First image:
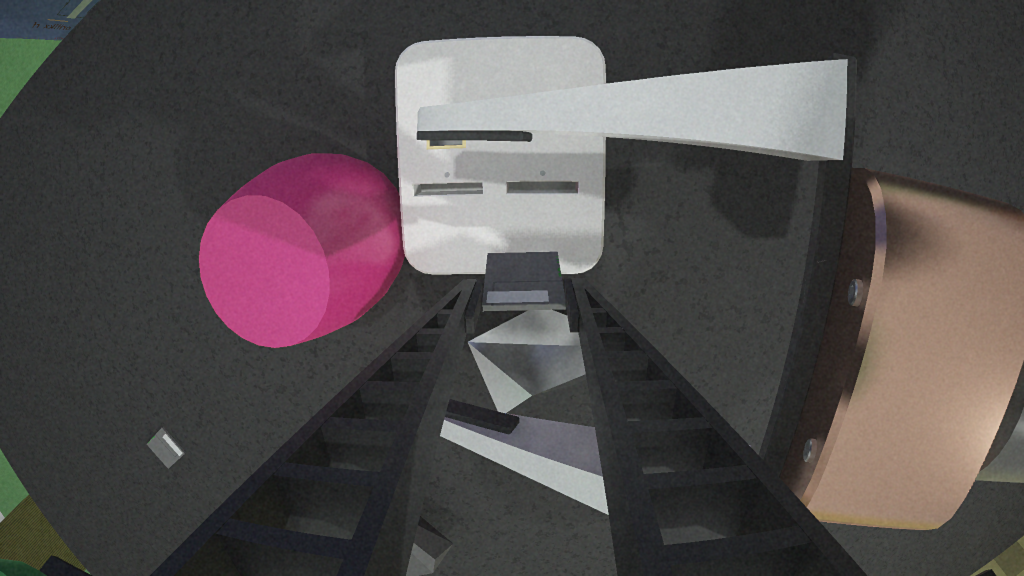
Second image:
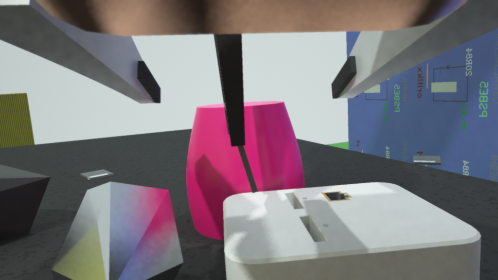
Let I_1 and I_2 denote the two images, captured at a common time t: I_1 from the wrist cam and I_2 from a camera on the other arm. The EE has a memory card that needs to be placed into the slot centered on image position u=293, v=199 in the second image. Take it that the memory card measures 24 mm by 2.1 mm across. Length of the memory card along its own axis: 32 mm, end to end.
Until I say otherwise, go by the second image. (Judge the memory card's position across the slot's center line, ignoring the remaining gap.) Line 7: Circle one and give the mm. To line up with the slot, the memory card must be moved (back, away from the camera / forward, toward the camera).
Back, away from the camera, 31 mm

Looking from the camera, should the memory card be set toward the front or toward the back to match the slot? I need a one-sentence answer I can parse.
It should be set toward the back.

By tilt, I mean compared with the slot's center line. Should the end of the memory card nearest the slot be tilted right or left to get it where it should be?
left

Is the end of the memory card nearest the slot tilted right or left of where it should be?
right

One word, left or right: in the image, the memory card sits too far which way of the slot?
left

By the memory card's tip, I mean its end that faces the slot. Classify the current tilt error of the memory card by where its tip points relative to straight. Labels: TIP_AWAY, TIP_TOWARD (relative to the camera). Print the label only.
TIP_AWAY

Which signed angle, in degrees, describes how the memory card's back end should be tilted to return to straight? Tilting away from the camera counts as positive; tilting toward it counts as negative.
+4°

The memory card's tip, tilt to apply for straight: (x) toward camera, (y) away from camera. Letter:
x
